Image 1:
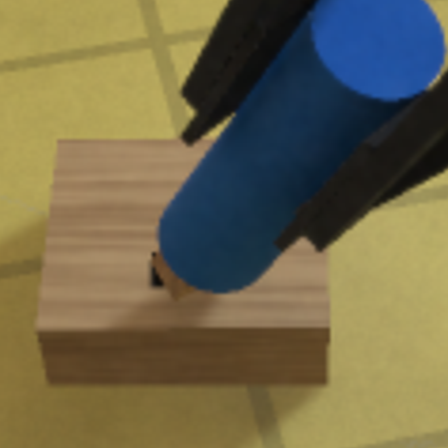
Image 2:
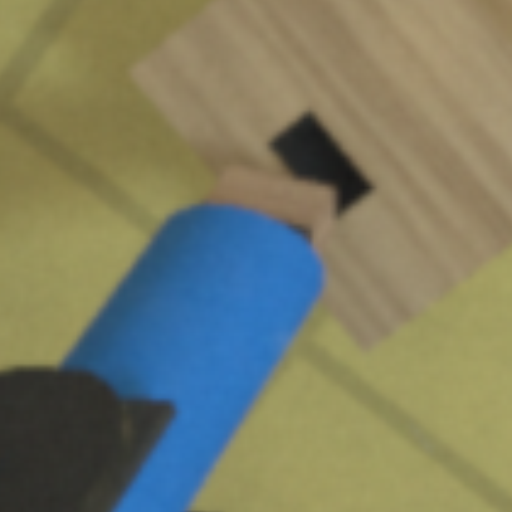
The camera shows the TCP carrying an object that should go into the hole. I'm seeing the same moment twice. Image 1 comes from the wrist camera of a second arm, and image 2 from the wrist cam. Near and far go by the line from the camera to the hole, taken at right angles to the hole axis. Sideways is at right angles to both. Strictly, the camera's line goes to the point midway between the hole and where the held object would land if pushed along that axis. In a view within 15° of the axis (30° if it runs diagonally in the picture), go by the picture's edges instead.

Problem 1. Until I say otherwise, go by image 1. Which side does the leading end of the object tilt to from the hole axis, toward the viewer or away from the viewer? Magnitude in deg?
19 degrees away
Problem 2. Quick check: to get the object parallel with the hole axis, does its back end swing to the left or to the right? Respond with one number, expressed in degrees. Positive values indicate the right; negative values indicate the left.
-20
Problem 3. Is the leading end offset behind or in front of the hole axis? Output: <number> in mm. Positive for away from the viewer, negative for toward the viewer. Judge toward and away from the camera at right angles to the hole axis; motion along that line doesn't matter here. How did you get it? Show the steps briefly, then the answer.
Image 1: leading end at (193, 267), hole at (190, 269)
Image 2: leading end at (284, 196), hole at (321, 166)
Let g be the gap along the axis, d the offset away from image 1's camera, and s the offset to the right in image 1
s ≈ 0.4 mm
In image 1 it looks 0.3 mm out along the axis: 0.66 g + 0.75 d = 0.3
In image 2 it looks 4.2 mm out along the axis: 0.52 g - 0.81 d - 0.27 s = 4.2
Solving: g = 3.8 mm, d = -2.9 mm
Answer: -2.9
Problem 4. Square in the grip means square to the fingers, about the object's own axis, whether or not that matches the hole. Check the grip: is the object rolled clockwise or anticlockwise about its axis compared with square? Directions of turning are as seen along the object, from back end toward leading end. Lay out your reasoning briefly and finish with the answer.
Across its leading end, its midline runs from (182, 248) to (204, 286)
Square in the fingers, that would run from (179, 251) to (208, 284)
So it's rolled about 12° clockwise
Answer: Clockwise
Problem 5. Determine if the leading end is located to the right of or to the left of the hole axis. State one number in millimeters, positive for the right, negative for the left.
0.4
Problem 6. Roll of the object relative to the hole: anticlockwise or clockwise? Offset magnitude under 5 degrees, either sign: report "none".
Anticlockwise
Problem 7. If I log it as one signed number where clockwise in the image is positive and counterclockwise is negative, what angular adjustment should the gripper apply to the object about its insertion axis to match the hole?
36°
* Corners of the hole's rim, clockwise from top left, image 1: (151, 252), (231, 251), (230, 288), (149, 288)
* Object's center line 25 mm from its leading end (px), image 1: (264, 180)
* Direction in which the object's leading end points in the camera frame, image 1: [-0.34, 0.26, 0.90]
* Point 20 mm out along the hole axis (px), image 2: (201, 217)
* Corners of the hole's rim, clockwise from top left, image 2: (265, 143), (310, 107), (376, 188), (331, 223)
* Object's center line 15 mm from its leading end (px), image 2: (211, 305)
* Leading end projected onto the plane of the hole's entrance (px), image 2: (305, 187)
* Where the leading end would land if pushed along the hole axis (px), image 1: (195, 286)
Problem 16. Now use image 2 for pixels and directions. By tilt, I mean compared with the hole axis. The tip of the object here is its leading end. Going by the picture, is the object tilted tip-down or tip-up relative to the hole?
tip-up
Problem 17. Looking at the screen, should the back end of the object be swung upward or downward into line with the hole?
upward
